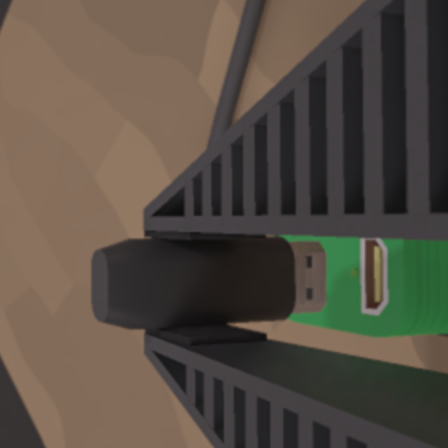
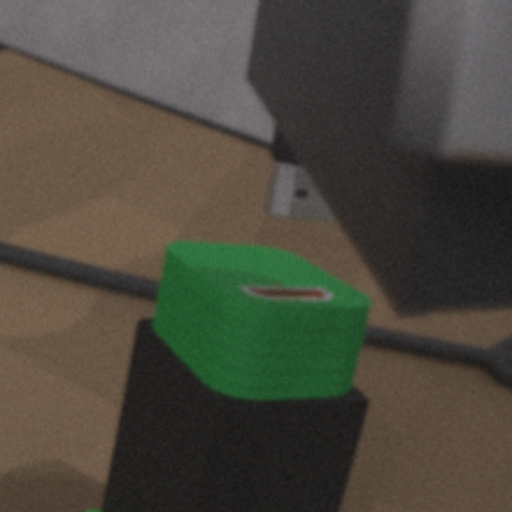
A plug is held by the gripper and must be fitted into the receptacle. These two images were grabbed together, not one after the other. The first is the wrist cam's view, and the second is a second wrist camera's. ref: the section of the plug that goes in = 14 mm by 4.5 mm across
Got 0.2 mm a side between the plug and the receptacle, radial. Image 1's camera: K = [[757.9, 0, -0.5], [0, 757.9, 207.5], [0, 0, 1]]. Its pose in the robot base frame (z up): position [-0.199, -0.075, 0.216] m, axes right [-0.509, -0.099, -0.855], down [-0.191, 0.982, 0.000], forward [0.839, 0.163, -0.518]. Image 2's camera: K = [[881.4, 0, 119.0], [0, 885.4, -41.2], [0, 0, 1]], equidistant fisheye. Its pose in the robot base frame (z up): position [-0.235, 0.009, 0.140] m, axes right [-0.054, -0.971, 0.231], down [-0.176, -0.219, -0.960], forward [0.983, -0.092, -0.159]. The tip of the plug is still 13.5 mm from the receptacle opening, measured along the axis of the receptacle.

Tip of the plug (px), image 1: (319, 276)
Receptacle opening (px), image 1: (374, 274)
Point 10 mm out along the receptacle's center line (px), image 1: (333, 275)
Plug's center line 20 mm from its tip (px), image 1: (232, 280)
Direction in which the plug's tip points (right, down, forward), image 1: [0.95, -0.01, 0.30]
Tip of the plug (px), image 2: (306, 216)
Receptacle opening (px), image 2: (290, 293)
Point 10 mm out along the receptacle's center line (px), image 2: (302, 237)
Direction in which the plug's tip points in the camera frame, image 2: [-0.16, 0.98, -0.07]
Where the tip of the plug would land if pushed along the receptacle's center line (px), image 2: (290, 293)
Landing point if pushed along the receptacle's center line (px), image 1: (374, 274)
